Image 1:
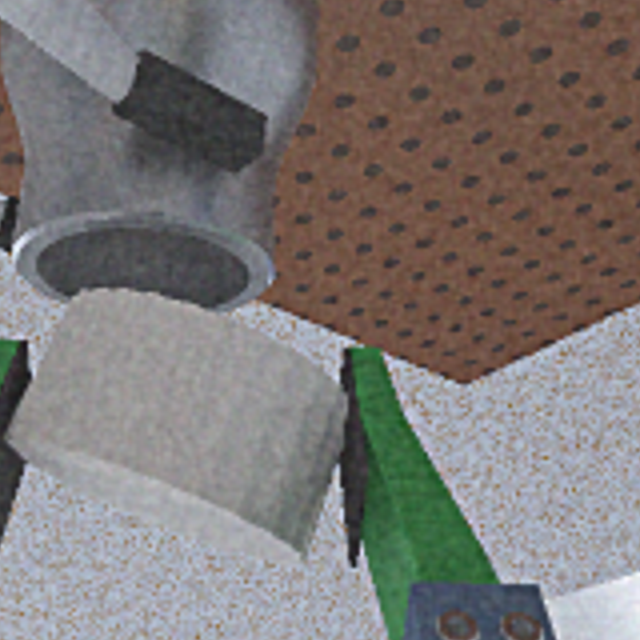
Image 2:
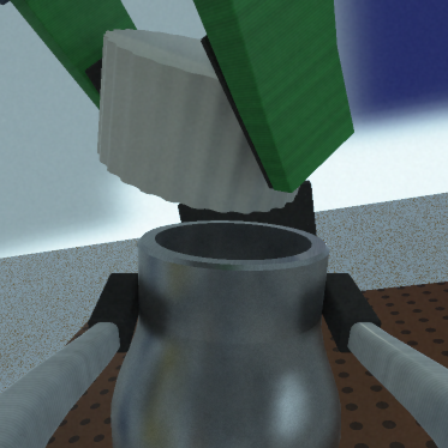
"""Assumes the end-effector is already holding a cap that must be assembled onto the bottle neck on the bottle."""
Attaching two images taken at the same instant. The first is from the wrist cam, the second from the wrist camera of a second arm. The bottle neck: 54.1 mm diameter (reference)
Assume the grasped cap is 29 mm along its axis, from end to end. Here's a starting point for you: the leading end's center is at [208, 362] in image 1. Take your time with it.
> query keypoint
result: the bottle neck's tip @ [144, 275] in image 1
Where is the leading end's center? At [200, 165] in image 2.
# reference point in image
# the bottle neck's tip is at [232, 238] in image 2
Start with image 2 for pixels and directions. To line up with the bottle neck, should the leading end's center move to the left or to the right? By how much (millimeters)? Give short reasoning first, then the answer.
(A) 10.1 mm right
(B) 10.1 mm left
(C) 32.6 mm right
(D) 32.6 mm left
Leading end at [200, 165], bottle neck at [232, 238]
Gap along the axis ≈ 19.2 mm
Pushed straight on, it lands at [199, 229]
Its miss has a component of 33.9 px to the left
Scale that way ≈ 3.37 px/mm
Offset = 33.9 / 3.37 = 10.1 mm
Answer: A

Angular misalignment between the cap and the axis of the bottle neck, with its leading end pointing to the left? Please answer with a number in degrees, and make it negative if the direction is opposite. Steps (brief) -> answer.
Leading end at [200, 165]
20 mm back along its center line: [214, 93]
If it were straight, that would be at [201, 90]
The difference has a component of 13.6 px to the right
At about 3.67 px/mm, that's 13.6 / 3.67 = 3.7 mm
Its tail end leans asin(3.7 / 20) = 11° that way, so its leading end points to the left
Answer: 11

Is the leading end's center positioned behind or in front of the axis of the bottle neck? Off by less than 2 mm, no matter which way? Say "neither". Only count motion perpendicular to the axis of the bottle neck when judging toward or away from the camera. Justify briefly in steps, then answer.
Image 2: leading end at [200, 165], bottle neck at [232, 238]
Image 1: leading end at [208, 362], bottle neck at [144, 275]
Let g be the gap along the axis, d the offset away from image 2's camera, and s the offset to the right in image 2
s ≈ -10.1 mm
In image 2 it looks 21.0 mm out along the axis: 0.97 g + 0.23 d + 0.01 s = 21.0
In image 1 it looks 13.9 mm across the axis (right is positive): 0.88 d - 0.47 s = 13.9
Solving: g = 19.3 mm, d = 10.4 mm
Answer: Behind

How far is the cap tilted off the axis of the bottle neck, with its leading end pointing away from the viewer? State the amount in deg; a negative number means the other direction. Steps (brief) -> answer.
If it were straight, the cap would be seen about 86° from end-on
It's seen about 70° from end-on
Its tail end leans 86 - 70 = 16° toward the viewer, so its leading end points away from the viewer
Answer: 16
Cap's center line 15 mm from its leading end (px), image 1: [180, 434]
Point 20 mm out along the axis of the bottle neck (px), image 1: [136, 368]
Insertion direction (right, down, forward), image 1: [0.02, -0.90, 0.44]
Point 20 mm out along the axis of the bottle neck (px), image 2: [236, 166]
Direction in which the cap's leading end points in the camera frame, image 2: [-0.20, 0.79, 0.58]
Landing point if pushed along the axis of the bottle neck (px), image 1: [212, 272]
